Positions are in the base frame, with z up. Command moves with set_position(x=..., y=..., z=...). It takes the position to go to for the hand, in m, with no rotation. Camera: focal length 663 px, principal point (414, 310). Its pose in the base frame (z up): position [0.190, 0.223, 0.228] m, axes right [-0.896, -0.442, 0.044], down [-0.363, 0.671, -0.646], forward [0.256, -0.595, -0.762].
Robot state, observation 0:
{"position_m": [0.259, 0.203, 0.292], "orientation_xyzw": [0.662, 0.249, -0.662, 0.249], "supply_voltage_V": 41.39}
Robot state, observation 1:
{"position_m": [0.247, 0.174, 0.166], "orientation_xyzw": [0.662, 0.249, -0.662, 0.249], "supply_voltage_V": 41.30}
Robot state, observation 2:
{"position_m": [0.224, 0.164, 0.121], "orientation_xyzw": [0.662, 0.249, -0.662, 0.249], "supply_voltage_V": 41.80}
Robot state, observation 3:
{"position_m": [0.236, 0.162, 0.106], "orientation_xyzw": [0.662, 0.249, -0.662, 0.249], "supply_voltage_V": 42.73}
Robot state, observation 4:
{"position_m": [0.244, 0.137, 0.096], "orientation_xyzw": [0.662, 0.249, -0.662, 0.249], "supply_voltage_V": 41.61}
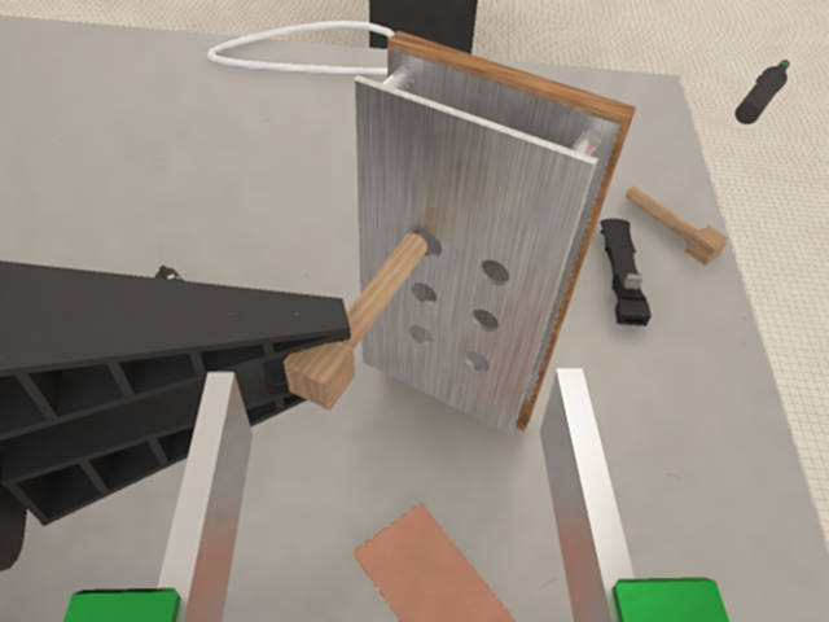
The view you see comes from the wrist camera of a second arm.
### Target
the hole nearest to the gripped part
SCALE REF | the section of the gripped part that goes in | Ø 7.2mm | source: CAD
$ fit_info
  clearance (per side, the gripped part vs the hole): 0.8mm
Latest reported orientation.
[0.662, 0.249, -0.662, 0.249]
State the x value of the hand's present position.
0.244 m
